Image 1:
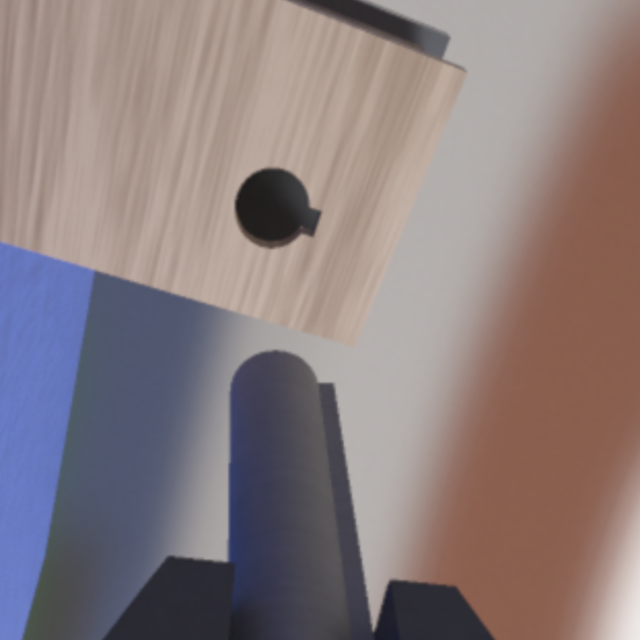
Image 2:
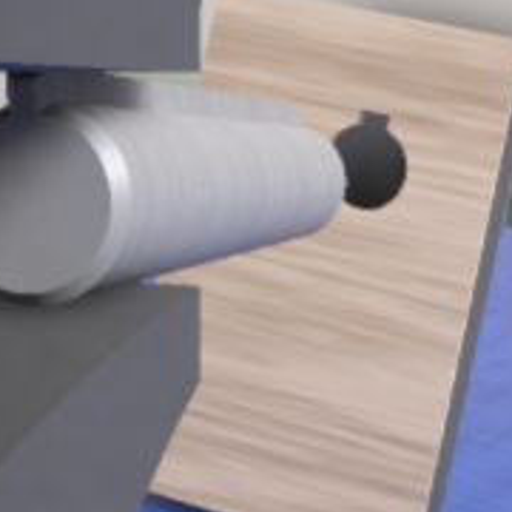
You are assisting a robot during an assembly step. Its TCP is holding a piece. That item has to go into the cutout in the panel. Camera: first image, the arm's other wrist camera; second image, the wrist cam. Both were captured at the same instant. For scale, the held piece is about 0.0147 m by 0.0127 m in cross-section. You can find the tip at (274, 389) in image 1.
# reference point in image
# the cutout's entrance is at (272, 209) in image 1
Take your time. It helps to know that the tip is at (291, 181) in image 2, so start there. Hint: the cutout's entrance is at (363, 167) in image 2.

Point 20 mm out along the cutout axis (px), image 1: (275, 251)
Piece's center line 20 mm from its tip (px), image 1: (279, 469)
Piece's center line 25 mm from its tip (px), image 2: (219, 187)
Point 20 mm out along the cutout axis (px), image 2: (336, 168)
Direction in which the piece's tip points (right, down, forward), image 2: [0.23, 0.05, 0.97]
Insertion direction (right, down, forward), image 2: [0.23, 0.05, 0.97]
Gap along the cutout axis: 59.8 mm
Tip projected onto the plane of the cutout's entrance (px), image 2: (387, 173)
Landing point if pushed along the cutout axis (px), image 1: (265, 230)
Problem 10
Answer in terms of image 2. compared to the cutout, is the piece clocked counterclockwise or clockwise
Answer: counterclockwise
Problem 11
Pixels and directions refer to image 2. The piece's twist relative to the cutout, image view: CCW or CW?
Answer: CCW
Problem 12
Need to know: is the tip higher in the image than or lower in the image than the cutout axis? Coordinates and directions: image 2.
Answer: Lower
